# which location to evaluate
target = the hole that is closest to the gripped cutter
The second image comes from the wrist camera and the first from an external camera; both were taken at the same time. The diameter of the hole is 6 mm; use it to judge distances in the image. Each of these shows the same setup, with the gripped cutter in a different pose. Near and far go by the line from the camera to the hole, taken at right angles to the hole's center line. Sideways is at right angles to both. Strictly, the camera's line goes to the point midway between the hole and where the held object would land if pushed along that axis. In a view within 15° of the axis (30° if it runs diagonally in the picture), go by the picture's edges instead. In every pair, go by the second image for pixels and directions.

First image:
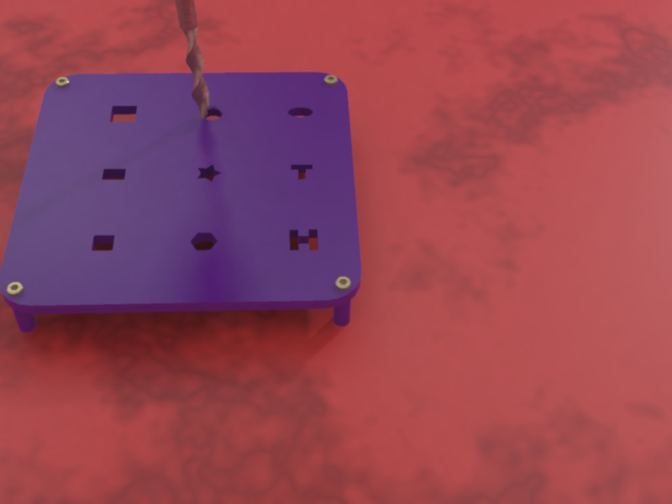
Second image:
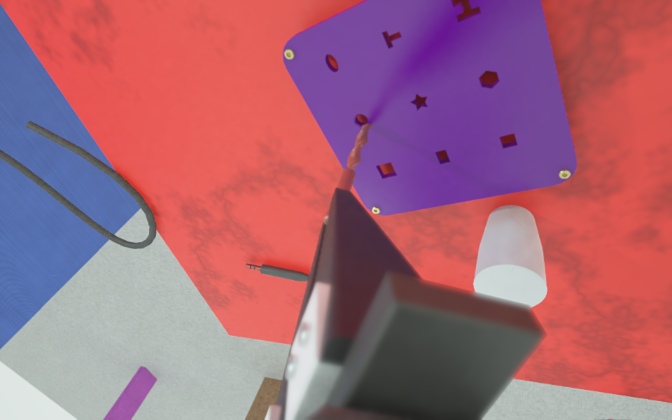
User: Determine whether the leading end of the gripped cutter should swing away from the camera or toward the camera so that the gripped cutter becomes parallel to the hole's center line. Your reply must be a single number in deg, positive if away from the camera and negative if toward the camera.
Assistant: 0
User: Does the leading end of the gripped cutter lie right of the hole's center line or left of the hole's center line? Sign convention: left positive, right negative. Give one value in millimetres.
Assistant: -3.7
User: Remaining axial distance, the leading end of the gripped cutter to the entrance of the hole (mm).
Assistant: 2.1 mm

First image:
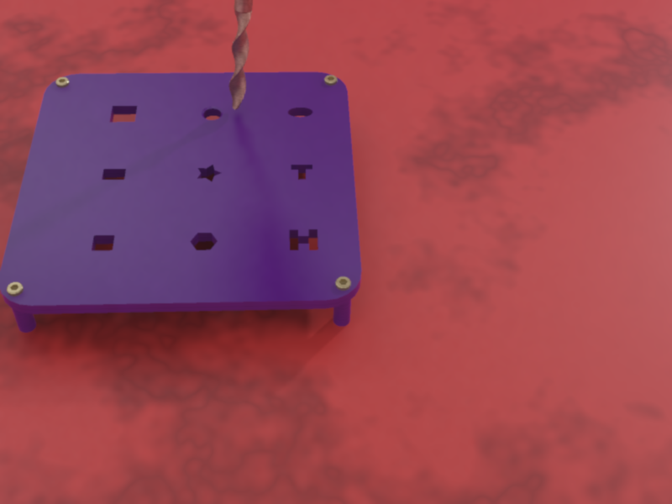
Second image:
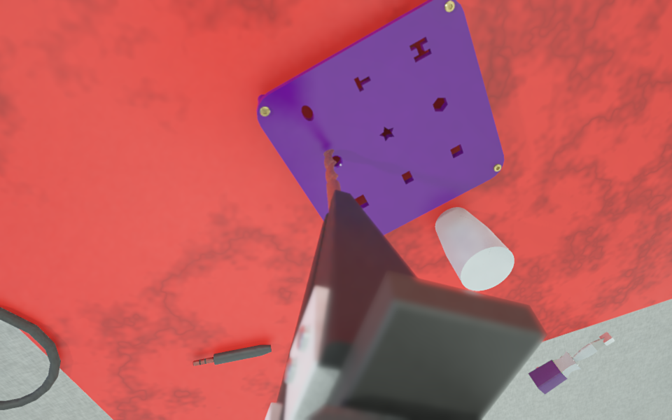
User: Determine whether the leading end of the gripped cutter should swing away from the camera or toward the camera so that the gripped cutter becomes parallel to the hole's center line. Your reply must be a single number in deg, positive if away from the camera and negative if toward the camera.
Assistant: -6
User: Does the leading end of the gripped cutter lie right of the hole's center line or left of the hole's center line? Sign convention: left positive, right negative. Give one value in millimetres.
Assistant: 1.2
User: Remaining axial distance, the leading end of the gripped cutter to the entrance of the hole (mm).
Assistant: 3.0 mm

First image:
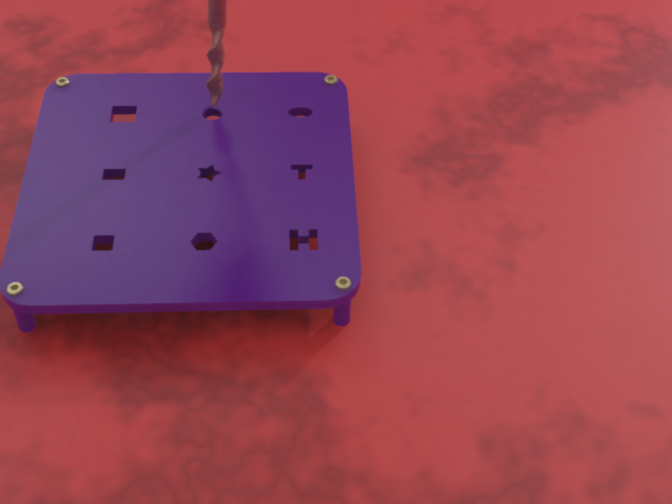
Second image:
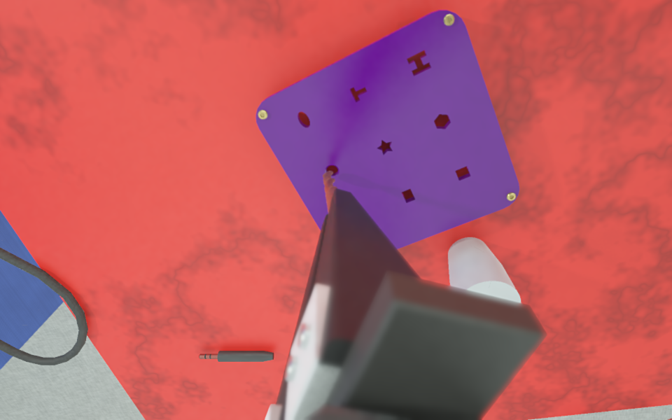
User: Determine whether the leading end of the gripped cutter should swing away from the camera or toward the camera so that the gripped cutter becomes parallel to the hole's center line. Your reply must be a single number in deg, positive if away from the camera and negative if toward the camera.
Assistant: -11
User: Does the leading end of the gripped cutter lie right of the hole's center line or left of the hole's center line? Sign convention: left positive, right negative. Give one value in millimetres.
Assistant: 1.8
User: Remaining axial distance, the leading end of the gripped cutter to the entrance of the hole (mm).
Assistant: 4.1 mm
